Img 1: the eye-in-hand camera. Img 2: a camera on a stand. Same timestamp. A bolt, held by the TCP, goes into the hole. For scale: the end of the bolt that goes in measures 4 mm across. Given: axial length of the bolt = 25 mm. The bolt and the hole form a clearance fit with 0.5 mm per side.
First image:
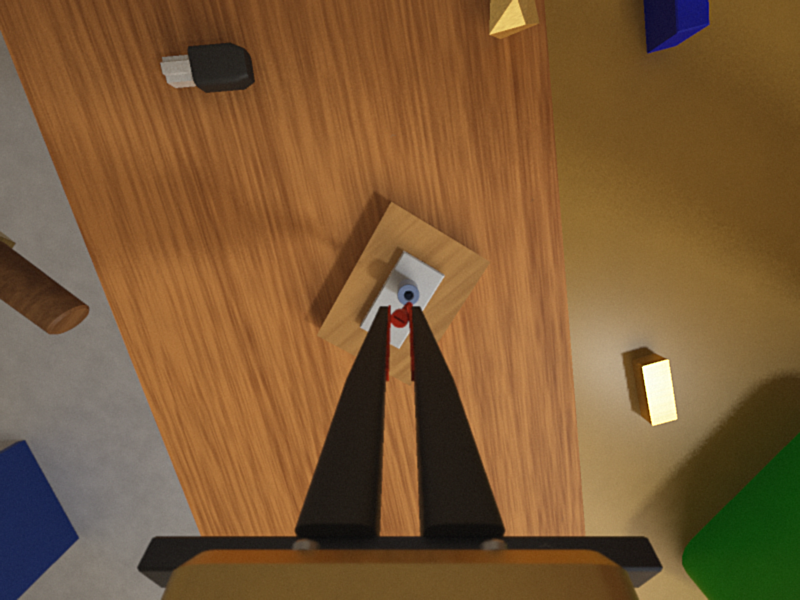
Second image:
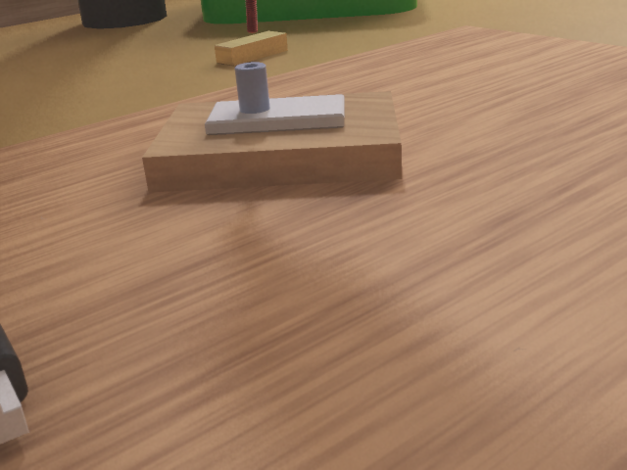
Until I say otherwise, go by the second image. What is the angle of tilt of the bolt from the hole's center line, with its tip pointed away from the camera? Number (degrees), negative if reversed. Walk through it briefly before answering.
If it were straight, the bolt would be seen about 79° from end-on
It's seen about 69° from end-on
Its tail end leans 79 - 69 = 10° nearer to the camera, so its tip points further from the camera
So: 10
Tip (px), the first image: (409, 305)
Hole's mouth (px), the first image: (408, 295)
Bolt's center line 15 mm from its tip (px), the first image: (403, 313)
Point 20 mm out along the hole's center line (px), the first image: (409, 304)
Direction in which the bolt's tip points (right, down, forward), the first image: [0.19, -0.21, 0.96]
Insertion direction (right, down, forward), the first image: [0.00, -0.23, 0.97]
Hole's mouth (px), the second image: (250, 65)
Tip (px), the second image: (252, 31)
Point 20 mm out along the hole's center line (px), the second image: (243, 9)
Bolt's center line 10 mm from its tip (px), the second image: (251, 3)
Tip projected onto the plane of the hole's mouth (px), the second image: (255, 64)
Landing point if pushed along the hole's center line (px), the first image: (408, 299)
